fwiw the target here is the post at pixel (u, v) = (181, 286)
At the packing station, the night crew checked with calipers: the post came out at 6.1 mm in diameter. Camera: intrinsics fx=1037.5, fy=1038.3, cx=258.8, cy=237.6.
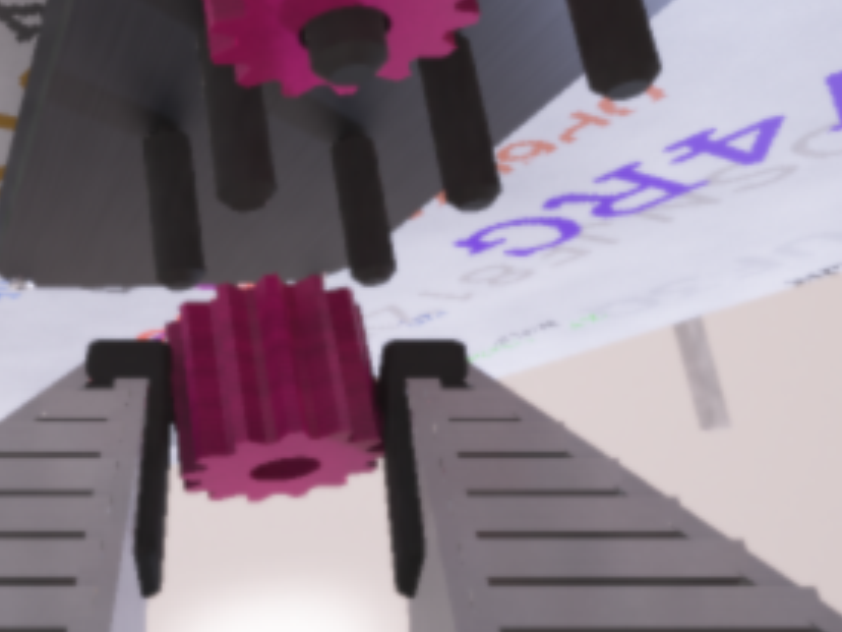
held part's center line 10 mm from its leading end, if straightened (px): [274, 413]
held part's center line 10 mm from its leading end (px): [276, 408]
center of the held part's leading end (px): [262, 321]
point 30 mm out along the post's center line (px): [208, 545]

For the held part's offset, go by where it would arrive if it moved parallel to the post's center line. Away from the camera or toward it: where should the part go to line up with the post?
Away from it

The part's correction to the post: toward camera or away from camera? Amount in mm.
Away from camera, 10.8 mm.

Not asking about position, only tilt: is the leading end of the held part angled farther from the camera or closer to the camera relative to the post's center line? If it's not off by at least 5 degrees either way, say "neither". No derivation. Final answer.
farther

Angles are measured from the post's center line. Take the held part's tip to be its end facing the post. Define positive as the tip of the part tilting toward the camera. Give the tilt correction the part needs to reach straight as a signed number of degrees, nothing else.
10.5
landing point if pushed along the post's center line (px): [253, 249]
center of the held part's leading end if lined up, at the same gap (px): [188, 353]
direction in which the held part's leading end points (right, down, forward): [-0.14, -0.86, 0.49]
